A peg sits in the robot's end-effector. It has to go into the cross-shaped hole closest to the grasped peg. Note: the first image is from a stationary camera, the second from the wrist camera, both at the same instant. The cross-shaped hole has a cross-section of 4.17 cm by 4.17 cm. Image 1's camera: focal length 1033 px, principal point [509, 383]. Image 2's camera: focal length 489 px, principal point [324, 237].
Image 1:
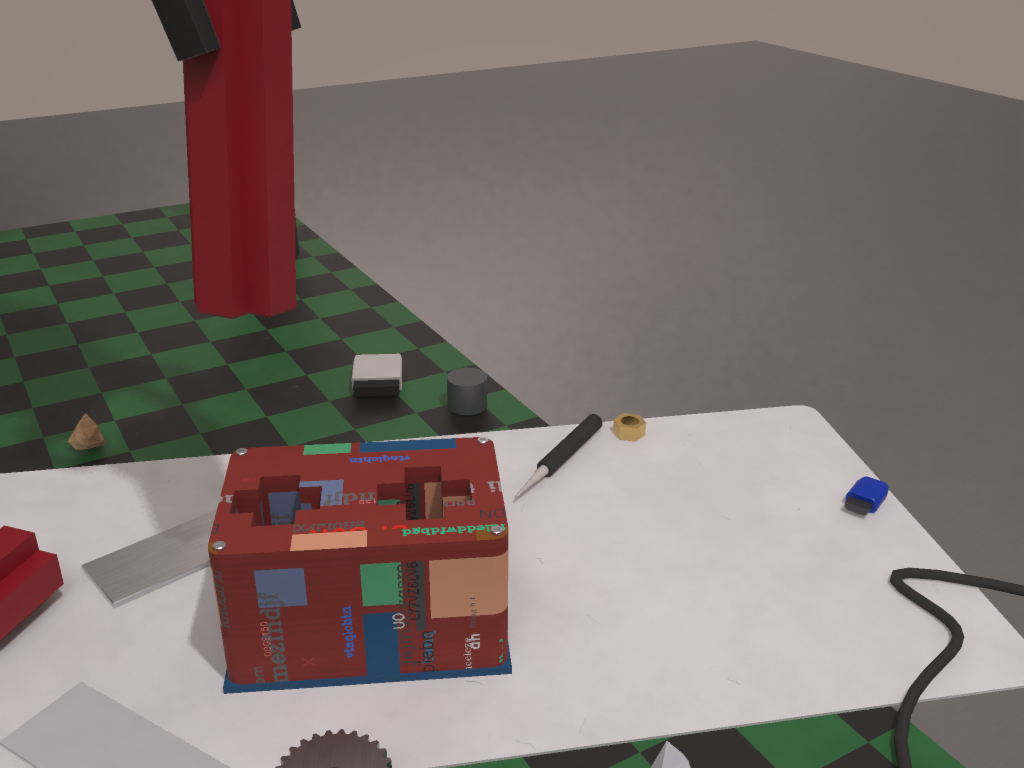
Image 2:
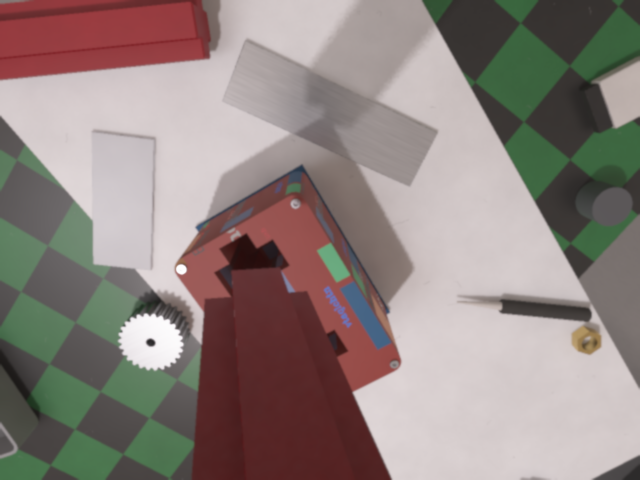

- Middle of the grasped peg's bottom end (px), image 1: [245, 307]
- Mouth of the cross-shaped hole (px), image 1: [276, 499]
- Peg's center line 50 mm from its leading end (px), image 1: [241, 195]
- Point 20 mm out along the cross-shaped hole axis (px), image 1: [272, 464]
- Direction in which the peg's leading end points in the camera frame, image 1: [-0.05, 0.95, 0.30]
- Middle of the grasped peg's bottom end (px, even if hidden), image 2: [257, 315]
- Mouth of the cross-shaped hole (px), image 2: [251, 269]
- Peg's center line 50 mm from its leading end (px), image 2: [269, 381]
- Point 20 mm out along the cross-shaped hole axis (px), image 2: [247, 282]
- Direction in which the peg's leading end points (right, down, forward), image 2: [-0.20, -0.27, 0.94]
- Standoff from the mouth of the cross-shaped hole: 91 mm
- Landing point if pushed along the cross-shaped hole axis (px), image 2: [273, 244]
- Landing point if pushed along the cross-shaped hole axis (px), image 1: [266, 477]

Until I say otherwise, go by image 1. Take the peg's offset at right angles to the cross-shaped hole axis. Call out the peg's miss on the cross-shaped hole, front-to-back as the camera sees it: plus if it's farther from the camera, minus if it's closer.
+21 mm

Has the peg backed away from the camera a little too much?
Yes

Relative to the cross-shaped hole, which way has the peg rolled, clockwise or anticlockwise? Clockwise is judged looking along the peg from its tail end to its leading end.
Clockwise

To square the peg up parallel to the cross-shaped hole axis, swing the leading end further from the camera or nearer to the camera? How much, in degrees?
Further, 9°

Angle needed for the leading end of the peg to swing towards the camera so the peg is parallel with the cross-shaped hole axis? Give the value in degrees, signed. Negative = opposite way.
-9
